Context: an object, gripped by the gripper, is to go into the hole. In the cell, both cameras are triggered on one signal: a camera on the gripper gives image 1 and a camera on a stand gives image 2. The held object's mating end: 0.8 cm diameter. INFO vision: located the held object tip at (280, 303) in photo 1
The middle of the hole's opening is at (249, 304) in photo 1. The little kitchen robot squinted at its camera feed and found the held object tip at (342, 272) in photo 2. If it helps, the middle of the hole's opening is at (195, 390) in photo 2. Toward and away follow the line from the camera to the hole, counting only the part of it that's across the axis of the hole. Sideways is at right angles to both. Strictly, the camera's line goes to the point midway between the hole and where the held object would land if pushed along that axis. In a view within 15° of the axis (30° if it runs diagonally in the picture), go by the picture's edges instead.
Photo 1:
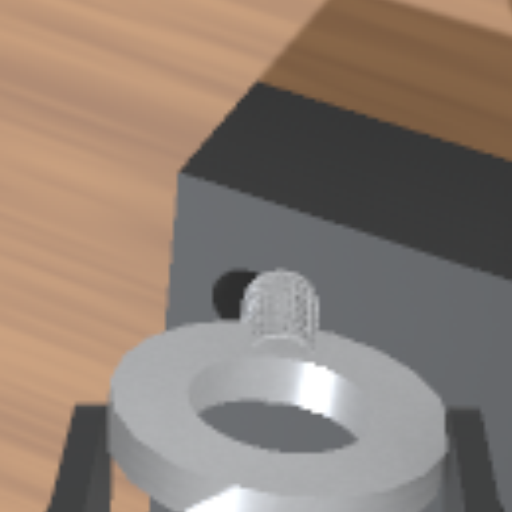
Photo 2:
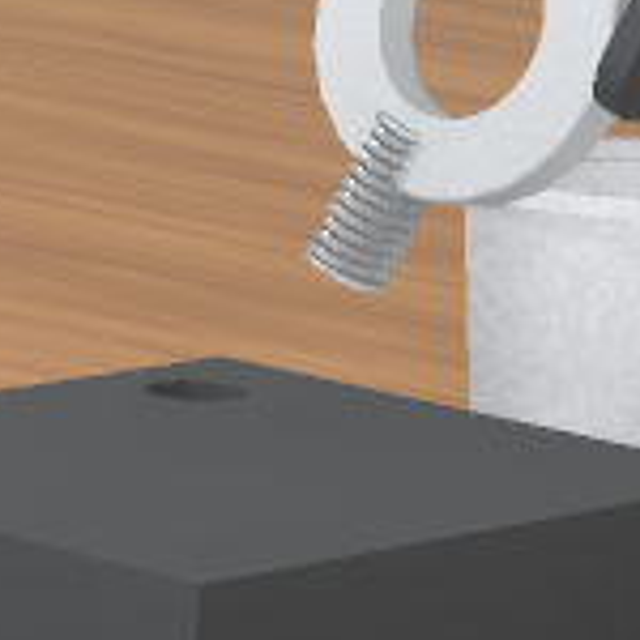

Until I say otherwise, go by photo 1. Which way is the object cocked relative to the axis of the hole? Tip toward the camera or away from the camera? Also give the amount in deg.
Away, 18°

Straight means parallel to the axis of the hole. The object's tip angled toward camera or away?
away

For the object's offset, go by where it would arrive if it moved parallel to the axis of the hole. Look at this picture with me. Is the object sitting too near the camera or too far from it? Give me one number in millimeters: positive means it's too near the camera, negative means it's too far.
+12.0 mm

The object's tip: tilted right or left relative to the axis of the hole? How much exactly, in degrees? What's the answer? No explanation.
Left, 15°

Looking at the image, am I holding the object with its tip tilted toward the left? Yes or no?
Yes
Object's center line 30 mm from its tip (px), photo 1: (277, 456)
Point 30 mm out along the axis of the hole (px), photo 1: (130, 467)
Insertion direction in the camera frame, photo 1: [0.38, -0.57, 0.73]
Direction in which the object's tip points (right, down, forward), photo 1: [0.01, -0.49, 0.87]
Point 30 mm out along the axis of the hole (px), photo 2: (222, 47)
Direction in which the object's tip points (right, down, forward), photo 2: [-0.39, 0.81, 0.44]
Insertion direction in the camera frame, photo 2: [-0.03, 0.94, 0.33]
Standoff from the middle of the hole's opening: 10.5 mm
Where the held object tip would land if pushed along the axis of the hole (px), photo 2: (332, 391)
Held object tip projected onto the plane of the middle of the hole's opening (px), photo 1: (318, 250)

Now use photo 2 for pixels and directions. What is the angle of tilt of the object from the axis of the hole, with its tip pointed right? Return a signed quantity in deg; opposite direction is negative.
-23

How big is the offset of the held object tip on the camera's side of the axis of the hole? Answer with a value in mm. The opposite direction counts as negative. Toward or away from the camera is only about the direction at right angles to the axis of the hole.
-3.2

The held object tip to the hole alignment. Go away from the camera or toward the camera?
Toward

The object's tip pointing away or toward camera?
away
